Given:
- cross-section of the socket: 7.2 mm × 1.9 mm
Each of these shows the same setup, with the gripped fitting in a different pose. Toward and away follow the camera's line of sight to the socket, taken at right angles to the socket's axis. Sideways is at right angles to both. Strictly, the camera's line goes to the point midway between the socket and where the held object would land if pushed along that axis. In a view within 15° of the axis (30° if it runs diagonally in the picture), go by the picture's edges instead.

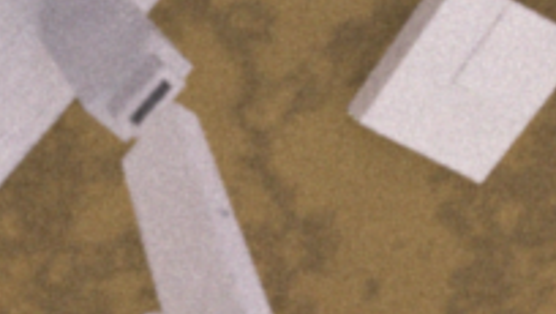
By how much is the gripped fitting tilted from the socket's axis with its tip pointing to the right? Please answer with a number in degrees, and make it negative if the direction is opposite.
6
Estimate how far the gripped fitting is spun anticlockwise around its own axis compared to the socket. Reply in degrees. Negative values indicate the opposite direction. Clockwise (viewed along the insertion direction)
7
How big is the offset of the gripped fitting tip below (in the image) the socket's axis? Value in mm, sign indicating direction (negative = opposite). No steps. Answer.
1.0
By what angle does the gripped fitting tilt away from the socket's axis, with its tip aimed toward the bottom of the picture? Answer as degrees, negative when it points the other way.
-6
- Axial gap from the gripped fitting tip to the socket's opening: 5.2 mm

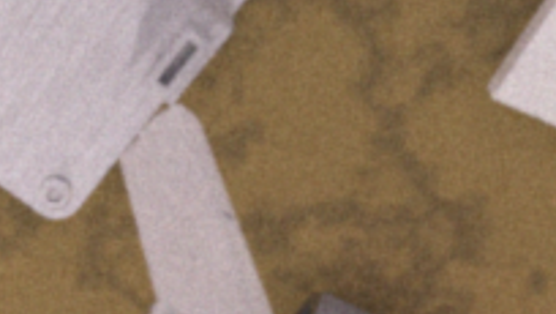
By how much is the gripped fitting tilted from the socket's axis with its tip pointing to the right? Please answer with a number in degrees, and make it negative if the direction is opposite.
-12
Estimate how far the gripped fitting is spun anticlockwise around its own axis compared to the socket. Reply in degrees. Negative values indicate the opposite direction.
-8
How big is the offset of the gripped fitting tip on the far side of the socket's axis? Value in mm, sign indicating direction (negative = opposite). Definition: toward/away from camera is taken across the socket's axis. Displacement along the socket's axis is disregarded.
3.4
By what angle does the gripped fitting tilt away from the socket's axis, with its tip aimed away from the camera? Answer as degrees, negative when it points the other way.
-8
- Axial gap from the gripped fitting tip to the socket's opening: 17.3 mm

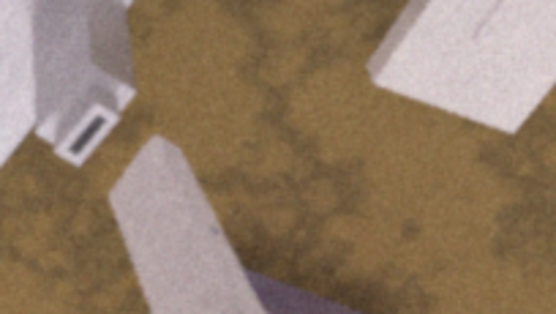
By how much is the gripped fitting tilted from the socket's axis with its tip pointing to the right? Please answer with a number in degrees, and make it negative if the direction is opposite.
-7
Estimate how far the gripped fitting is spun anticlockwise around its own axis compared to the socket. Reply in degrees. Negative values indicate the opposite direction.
0
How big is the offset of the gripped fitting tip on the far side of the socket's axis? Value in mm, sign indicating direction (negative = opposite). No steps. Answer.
-1.6
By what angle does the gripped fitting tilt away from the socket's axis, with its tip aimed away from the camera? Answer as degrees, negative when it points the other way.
9
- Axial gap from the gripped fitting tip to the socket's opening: 10.7 mm

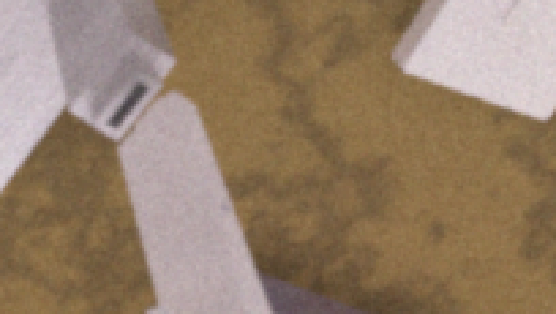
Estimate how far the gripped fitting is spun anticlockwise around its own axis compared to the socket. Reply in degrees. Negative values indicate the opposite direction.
-4
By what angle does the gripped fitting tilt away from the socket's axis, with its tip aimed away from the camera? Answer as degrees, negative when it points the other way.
-2
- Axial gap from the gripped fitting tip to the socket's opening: 2.9 mm

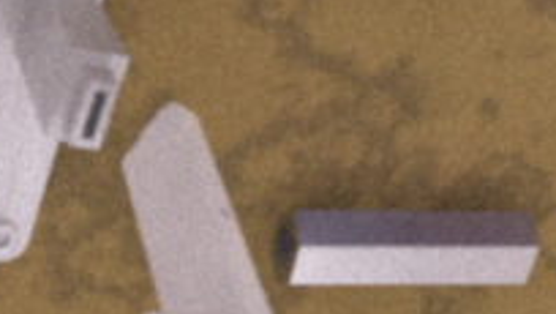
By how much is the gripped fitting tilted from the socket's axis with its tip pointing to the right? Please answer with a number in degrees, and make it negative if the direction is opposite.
4
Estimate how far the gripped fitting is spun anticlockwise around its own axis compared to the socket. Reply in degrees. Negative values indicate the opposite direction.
-20
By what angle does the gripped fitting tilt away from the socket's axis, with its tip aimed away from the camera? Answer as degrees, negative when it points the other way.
-1
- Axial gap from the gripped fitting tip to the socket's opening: 5.6 mm
